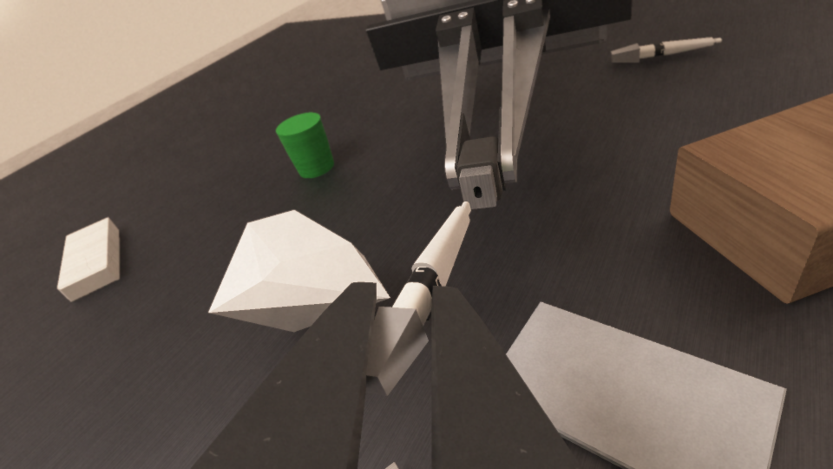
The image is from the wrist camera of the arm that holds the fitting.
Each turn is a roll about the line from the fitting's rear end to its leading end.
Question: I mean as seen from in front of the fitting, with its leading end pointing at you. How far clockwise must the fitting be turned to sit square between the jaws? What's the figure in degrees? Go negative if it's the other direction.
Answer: -21.7
